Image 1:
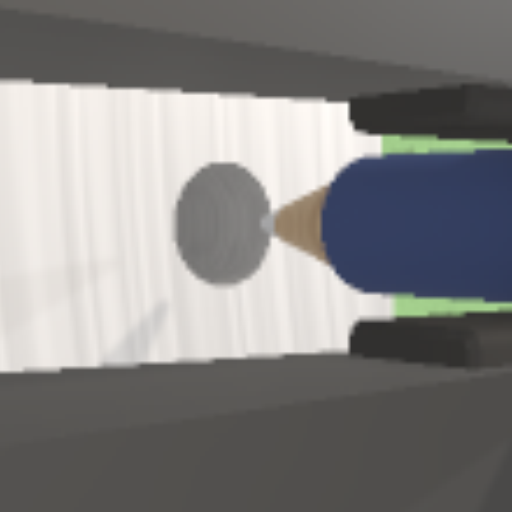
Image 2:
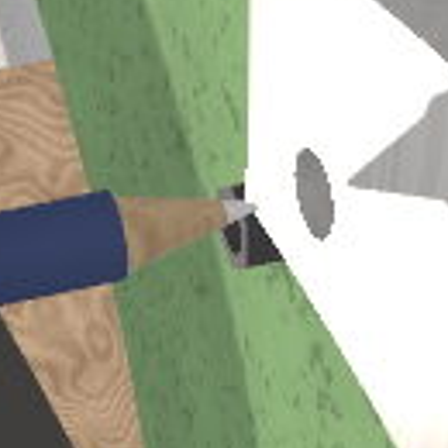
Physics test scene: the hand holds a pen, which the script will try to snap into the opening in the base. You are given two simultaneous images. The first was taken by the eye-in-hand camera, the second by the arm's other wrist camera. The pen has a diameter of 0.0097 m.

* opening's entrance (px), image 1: (224, 224)
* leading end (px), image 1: (264, 223)
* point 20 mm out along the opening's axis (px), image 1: (346, 223)
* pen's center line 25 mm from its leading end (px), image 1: (442, 225)
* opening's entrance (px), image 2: (313, 194)
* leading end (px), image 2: (256, 205)
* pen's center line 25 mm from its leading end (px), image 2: (38, 250)
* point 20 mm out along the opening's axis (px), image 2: (147, 229)
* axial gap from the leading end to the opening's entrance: 0.0071 m
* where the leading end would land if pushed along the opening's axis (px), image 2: (312, 193)
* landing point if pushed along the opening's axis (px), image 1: (225, 223)
